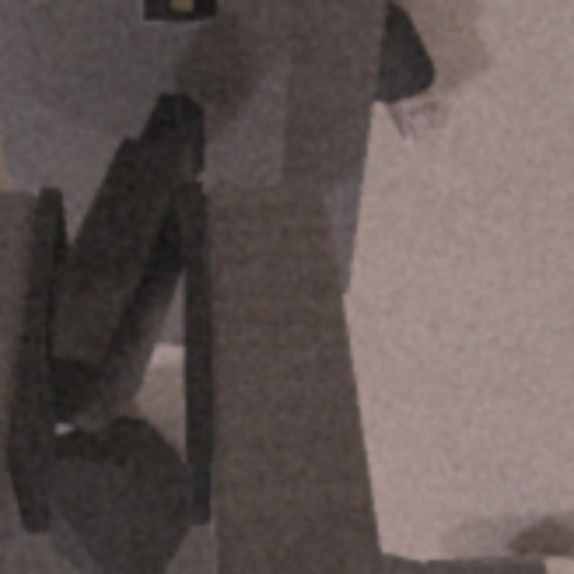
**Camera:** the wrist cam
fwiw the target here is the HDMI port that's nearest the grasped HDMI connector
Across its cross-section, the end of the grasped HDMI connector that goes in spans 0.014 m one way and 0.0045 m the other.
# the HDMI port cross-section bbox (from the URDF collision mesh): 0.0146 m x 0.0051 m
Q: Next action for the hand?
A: Swing the grasped HDMI connector's tail end 9 degrees right, pivoting on its tip. Move the grasped HDMI connector 1.8 mm away from the camera. Then slide it straight in.
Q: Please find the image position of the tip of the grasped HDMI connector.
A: [180, 138]
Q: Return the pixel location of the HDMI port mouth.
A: [183, 139]
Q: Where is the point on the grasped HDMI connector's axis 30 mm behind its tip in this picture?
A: [91, 356]
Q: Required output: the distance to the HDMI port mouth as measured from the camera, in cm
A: 12.7 cm
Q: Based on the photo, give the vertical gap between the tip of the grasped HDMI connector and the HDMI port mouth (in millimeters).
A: 1.6 mm
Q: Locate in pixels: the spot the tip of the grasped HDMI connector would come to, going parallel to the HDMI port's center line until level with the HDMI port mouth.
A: [182, 128]
